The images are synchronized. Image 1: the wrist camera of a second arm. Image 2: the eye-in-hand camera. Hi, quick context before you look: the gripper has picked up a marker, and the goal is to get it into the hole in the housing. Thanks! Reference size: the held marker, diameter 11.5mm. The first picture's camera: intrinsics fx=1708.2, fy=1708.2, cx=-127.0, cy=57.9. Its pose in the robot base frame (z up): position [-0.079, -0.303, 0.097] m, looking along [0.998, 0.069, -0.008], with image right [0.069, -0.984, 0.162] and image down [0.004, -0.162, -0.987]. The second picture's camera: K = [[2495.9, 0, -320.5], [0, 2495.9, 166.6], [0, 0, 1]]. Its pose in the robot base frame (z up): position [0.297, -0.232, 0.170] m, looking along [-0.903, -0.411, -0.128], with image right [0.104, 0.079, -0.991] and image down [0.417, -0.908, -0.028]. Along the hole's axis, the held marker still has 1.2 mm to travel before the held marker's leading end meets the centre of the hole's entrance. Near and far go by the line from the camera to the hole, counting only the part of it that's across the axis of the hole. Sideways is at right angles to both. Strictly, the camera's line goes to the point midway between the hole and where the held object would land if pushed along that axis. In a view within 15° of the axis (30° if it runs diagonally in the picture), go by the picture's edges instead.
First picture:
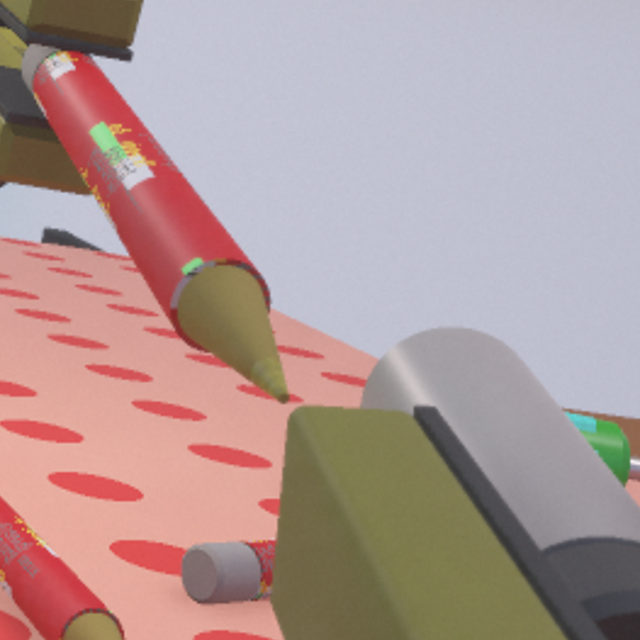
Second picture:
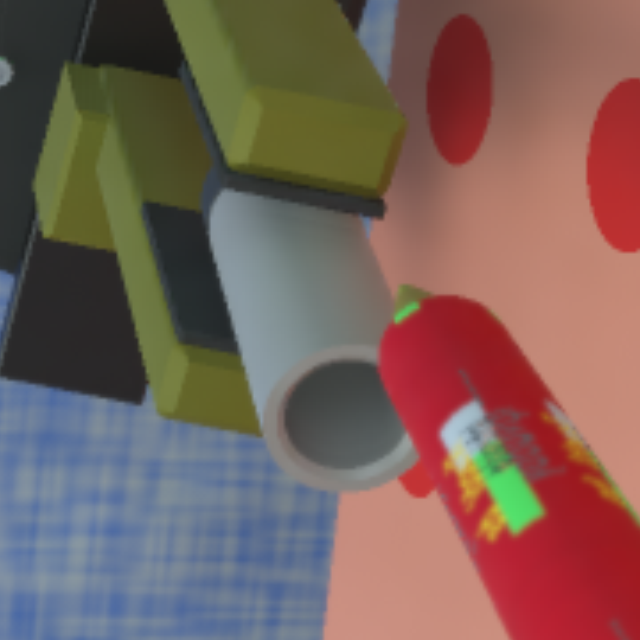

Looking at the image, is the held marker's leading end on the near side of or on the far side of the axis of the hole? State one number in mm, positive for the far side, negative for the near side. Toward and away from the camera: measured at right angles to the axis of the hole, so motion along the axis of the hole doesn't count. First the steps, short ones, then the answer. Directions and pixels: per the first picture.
The first picture: leading end at [284, 398], hole at [449, 410]
The second picture: leading end at [404, 289], hole at [348, 419]
Let g be the gap along the axis, d the offset away from the first picture's camera, and s the offset to the right in the first picture
s ≈ -13.8 mm
In the first picture it looks 8.3 mm out along the axis: 0.42 g - 0.91 d - 0.08 s = 8.3
In the second picture it looks -10.4 mm out along the axis: 0.52 g + 0.76 d + 0.39 s = -10.4
Solving: g = 1.1 mm, d = -7.4 mm
Answer: -7.4

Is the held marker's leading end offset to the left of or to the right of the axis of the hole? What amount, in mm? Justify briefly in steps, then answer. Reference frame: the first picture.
Leading end at [284, 398], hole at [449, 410]
Gap along the axis ≈ 1.2 mm
Pushed straight in, it lands at [285, 403]
Its miss has a component of 143.4 px left
Scale that way ≈ 10.39 px/mm
Offset = 143.4 / 10.39 = 13.8 mm
Answer: 13.8 mm left

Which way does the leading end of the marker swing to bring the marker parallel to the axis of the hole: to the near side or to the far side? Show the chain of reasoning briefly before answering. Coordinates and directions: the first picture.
Leading end at [284, 398]
50 mm back along its center line: [160, 219]
If it were straight, that would be at [229, 254]
The difference has a component of 62.9 px to the near side
At about 7.66 px/mm, that's 62.9 / 7.66 = 8.2 mm
Its rear end leans asin(8.2 / 50) = 9° that way, so its leading end points to the far side
Answer: near side

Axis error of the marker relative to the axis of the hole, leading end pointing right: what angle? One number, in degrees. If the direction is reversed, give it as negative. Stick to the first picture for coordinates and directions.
7
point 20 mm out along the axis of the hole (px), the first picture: [406, 341]
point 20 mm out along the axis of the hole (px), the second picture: [385, 527]
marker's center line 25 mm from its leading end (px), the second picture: [449, 366]
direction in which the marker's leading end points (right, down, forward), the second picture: [0.12, -0.22, 0.97]
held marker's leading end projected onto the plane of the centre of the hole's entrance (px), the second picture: [401, 283]
